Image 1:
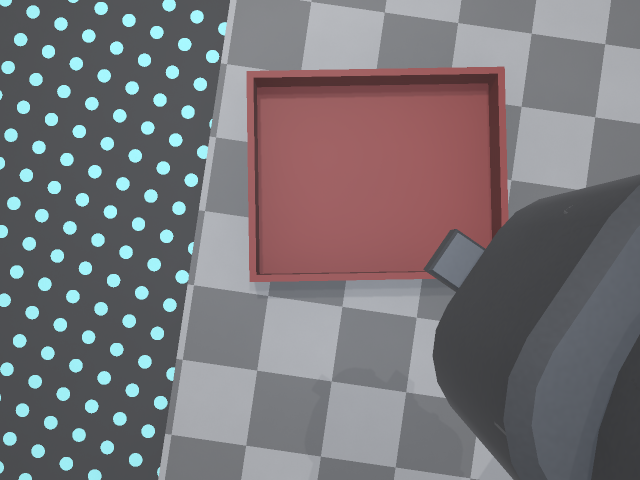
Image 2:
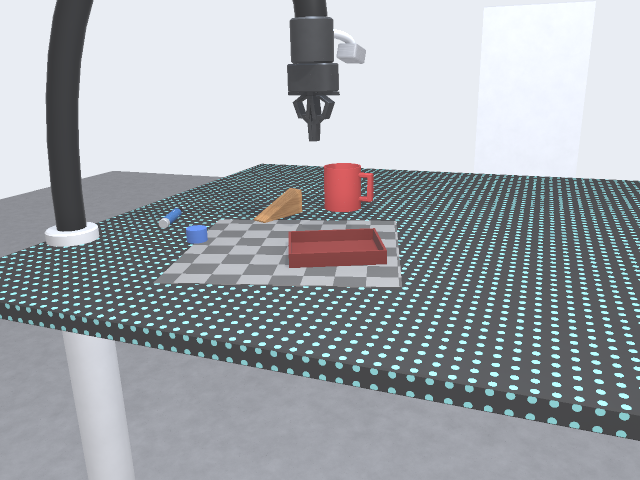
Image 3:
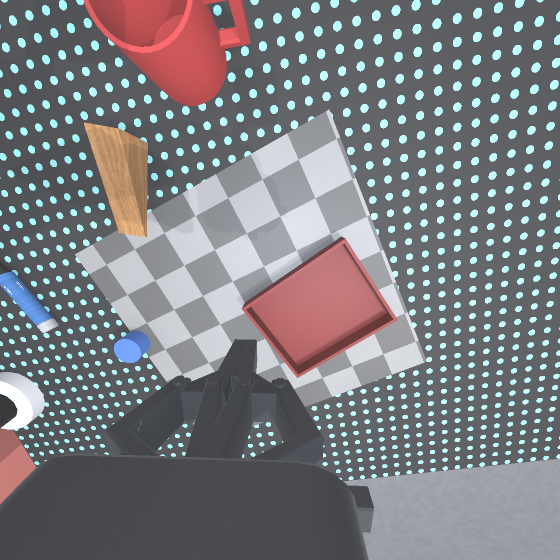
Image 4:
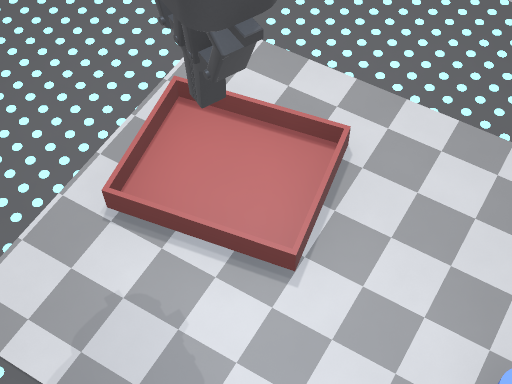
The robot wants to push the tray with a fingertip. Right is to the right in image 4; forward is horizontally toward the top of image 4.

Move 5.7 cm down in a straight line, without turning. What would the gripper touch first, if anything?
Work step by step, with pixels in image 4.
Path of the gripper's tip: [207, 95] to [214, 162]
Height above the table: 17.4 cm to 11.7 cm
Nothing is in the way.
Answer: Nothing
